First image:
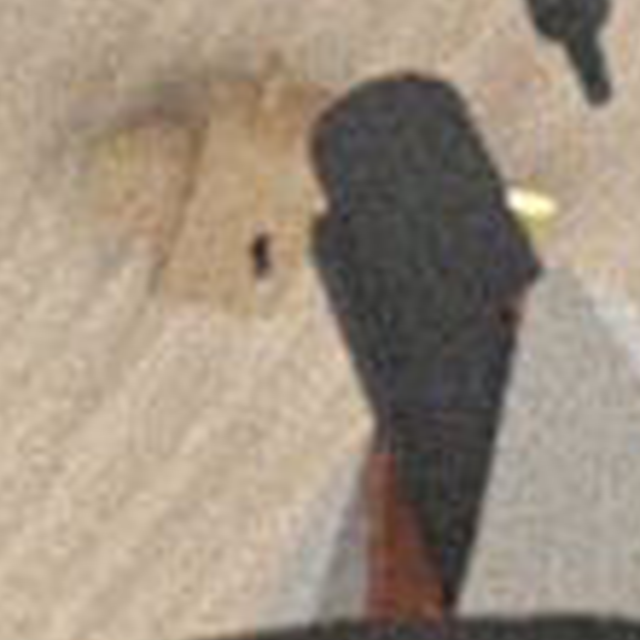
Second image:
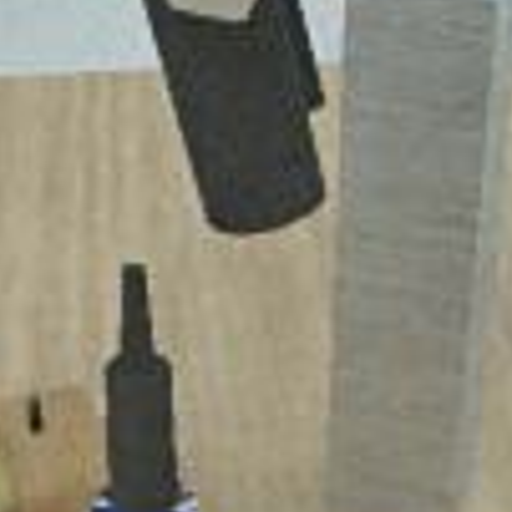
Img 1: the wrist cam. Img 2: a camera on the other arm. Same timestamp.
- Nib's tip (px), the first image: (599, 94)
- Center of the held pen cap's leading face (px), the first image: (385, 128)
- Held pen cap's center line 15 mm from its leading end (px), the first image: (451, 279)
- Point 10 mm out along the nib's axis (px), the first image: (628, 178)
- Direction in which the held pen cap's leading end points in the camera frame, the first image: [-0.30, -0.72, 0.62]
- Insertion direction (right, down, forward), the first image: [-0.11, -0.64, 0.76]
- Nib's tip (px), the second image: (133, 268)
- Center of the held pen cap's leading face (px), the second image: (267, 207)
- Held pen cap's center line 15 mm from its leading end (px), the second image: (230, 73)
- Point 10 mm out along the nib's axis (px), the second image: (130, 172)
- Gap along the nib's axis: 1.7 mm
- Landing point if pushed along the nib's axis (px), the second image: (267, 222)
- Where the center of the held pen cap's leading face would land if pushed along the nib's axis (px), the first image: (383, 115)

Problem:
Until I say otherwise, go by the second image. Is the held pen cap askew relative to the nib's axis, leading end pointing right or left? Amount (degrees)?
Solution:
14.6 deg right

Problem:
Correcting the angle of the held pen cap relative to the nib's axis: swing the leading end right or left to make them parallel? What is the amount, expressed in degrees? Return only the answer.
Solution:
14.6 deg left

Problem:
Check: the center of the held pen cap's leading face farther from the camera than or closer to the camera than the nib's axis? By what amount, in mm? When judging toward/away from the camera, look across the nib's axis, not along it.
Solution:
10.1 mm farther

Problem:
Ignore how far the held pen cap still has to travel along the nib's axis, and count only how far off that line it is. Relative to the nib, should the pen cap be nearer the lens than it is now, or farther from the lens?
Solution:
Nearer
